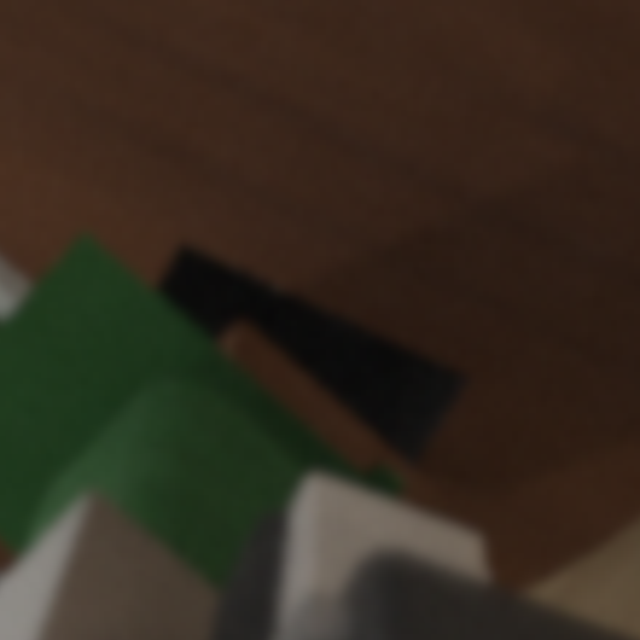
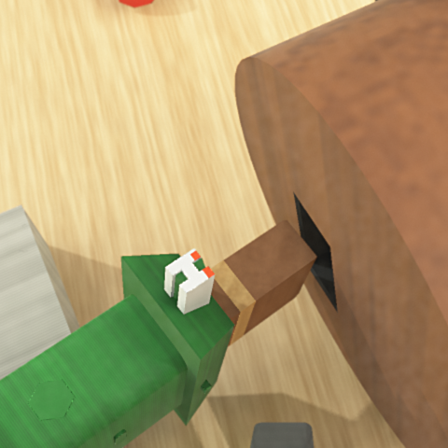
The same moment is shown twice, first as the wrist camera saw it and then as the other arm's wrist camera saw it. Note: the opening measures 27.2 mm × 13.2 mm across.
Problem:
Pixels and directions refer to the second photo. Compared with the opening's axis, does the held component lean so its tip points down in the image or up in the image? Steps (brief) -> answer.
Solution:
Tip at (293, 258)
50 mm back along its center line: (75, 411)
If it were straight, that would be at (58, 381)
The difference has a component of 33.6 px down in the image
At about 5.43 px/mm, that's 33.6 / 5.43 = 6.2 mm
Its rear end leans asin(6.2 / 50) = 7° that way, so its tip points up in the image
Final answer: Up
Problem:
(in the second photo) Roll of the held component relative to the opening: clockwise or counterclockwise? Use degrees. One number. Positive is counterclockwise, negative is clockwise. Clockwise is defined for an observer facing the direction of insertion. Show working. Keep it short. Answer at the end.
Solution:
Across its tip, its midline runs from (279, 241) to (307, 275)
Matched to the opening, that would run from (278, 243) to (307, 273)
So it's rolled about 15° clockwise
Final answer: -15
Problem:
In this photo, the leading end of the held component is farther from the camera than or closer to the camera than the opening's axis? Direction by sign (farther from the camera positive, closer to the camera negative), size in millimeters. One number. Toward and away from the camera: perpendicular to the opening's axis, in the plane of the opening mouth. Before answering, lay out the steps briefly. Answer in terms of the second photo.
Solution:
The second photo: tip at (293, 258), opening at (316, 255)
The first photo: tip at (305, 443), opening at (290, 373)
Let g be the gap along the axis, d the offset away from the second photo's camera, and s the offset downward in the second photo
s ≈ -1.7 mm
In the second photo it looks 4.5 mm out along the axis: 0.98 g + 0.19 d = 4.5
In the first photo it looks 1.9 mm across the axis (right is positive): 0.65 d + 0.76 s = 1.9
Solving: g = 3.6 mm, d = 4.9 mm
Final answer: +4.9
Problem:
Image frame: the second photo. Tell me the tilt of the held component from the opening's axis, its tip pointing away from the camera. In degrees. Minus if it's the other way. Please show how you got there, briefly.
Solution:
If it were straight, the held component would be seen about 81° from end-on
It's seen about 71° from end-on
Its rear end leans 81 - 71 = 10° closer to the camera, so its tip points farther from the camera
Final answer: +10
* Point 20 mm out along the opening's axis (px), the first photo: (277, 499)
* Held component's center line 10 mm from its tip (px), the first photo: (300, 485)
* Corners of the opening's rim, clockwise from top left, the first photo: (183, 248), (462, 379), (391, 491), (117, 367)
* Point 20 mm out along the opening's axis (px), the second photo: (226, 302)
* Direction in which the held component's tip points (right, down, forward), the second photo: [0.72, -0.51, 0.46]
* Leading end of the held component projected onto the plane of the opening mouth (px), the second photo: (308, 250)
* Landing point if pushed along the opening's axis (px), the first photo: (306, 421)
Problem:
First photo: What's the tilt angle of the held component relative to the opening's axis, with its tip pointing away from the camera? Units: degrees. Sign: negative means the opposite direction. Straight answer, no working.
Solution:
+12
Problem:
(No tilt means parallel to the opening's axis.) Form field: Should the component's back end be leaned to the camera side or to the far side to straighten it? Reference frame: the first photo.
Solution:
The back end should be leaned 12° to the far side.
